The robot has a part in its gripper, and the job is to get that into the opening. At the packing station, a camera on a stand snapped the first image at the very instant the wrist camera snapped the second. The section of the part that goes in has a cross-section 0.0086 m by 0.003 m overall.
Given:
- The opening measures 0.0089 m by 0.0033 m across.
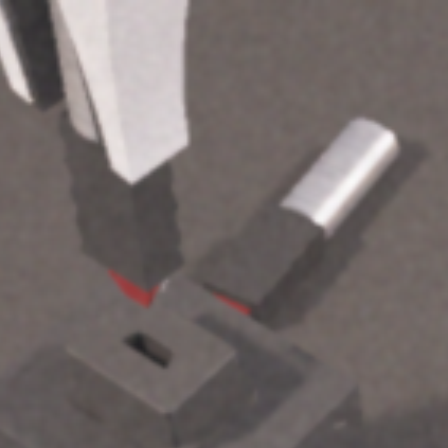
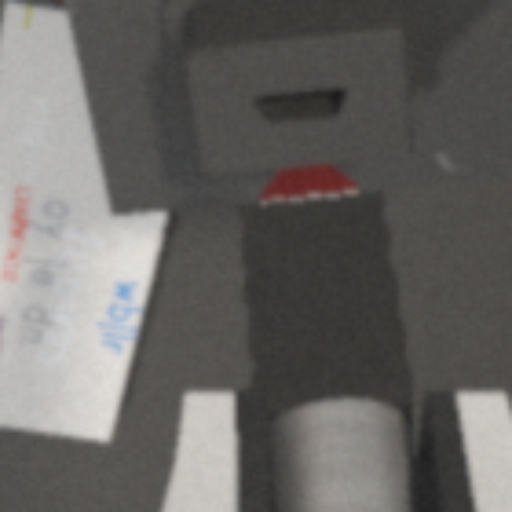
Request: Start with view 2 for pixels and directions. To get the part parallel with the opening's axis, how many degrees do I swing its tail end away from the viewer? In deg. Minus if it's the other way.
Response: -4
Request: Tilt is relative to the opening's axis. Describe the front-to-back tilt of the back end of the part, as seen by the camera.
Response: Leaning away from the camera
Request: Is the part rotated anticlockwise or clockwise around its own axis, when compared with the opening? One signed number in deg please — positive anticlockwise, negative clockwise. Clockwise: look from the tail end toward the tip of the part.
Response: -1
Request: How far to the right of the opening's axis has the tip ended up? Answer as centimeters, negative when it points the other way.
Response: -0.01
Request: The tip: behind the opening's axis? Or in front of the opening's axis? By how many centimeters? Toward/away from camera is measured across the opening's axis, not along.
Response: 0.00 cm
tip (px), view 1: (139, 298)
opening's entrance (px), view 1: (150, 347)
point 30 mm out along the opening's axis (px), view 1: (116, 193)
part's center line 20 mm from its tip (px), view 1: (121, 184)
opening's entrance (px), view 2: (302, 107)
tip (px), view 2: (306, 172)
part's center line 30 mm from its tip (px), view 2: (335, 430)
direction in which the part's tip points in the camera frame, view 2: [-0.04, -0.77, 0.64]
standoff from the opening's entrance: 1.03 cm
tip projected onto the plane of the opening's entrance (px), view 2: (301, 107)
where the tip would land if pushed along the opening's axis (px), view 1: (150, 347)
